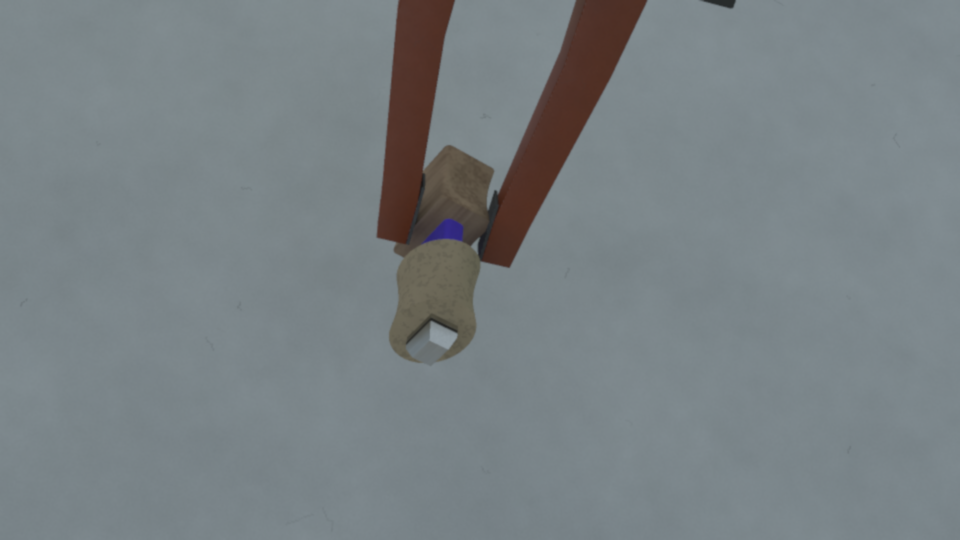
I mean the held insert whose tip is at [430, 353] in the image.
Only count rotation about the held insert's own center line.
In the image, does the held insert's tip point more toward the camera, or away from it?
Toward

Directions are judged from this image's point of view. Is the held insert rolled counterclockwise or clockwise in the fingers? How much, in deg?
Clockwise, 19°
